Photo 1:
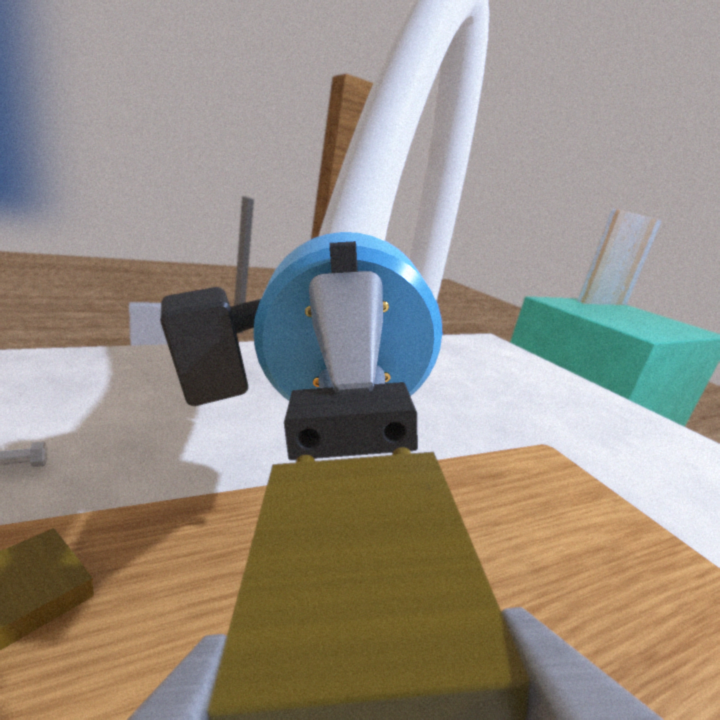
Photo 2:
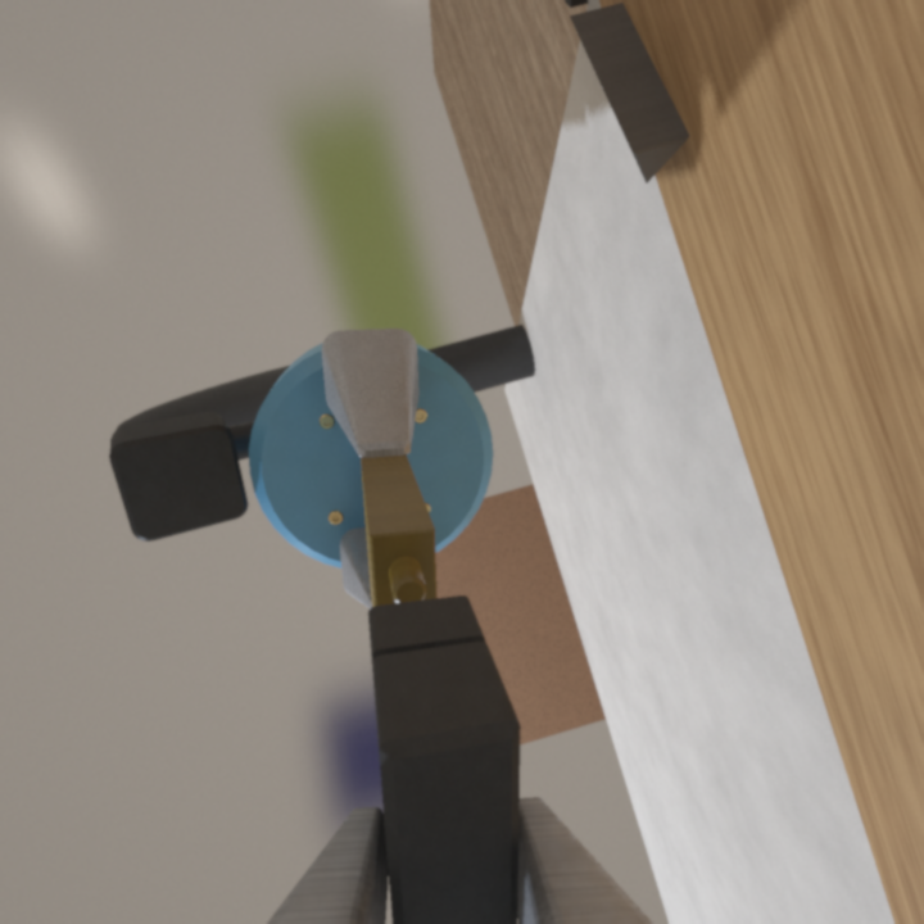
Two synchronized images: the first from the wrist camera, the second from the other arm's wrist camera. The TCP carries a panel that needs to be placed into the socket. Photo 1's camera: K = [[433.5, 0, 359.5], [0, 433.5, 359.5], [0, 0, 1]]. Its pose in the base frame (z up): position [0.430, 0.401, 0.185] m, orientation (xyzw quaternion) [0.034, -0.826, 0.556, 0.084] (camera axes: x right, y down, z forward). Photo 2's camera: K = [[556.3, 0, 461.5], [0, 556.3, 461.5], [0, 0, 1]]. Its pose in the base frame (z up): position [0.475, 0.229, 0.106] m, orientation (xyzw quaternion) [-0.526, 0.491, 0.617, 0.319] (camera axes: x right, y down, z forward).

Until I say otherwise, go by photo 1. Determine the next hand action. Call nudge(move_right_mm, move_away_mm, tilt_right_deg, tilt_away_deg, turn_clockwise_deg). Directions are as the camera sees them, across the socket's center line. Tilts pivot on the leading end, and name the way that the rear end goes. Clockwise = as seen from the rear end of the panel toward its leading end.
nudge(0.0, 0.0, 0, 0, 0)
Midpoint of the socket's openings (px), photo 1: [352, 435]
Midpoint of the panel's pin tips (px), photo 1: [353, 459]
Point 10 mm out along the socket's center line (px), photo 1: [353, 453]
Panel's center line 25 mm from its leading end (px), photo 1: [358, 521]
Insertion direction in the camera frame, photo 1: [-0.05, -0.30, 0.95]
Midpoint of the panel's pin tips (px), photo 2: [413, 661]
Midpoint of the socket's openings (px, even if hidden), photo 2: [424, 720]
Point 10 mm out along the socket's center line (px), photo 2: [416, 674]
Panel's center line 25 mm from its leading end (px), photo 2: [399, 585]
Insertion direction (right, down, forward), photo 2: [0.20, 0.29, -0.94]
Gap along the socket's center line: 13.2 mm
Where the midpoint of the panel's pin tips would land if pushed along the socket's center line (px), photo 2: [424, 720]
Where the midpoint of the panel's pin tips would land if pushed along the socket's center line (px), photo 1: [352, 435]
